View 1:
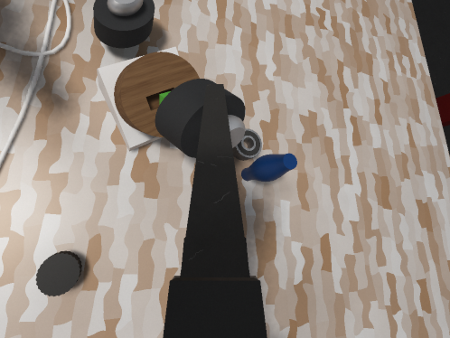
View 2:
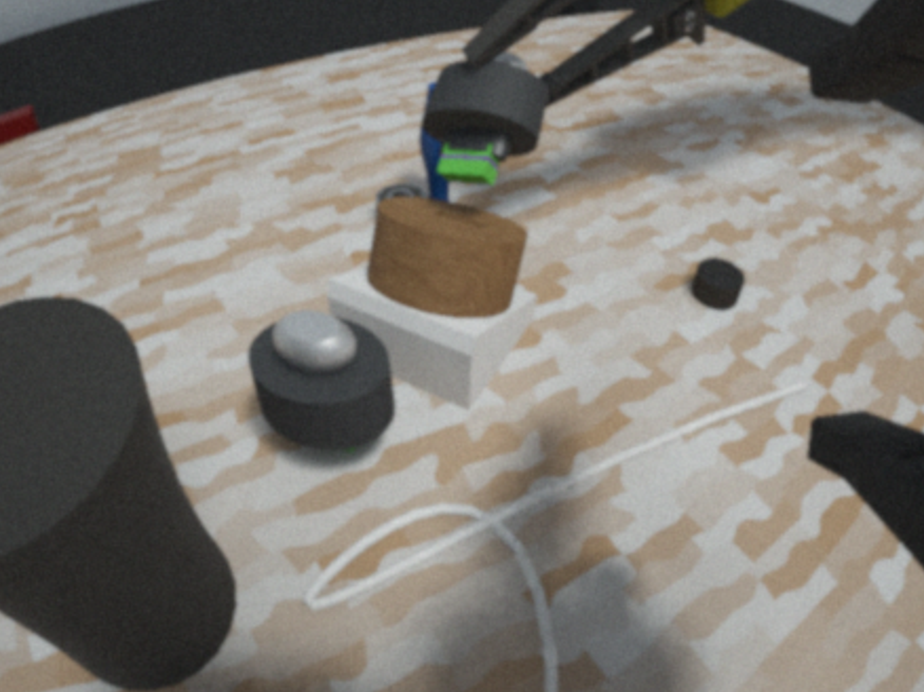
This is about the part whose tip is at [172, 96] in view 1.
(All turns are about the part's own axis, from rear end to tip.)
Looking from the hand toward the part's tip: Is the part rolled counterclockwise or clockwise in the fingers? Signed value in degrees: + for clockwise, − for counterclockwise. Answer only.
8.1
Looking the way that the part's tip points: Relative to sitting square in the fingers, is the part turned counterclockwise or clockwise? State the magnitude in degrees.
8.1° clockwise
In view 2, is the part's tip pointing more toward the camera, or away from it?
toward
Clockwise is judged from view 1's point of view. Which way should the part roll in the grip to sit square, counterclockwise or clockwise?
counterclockwise
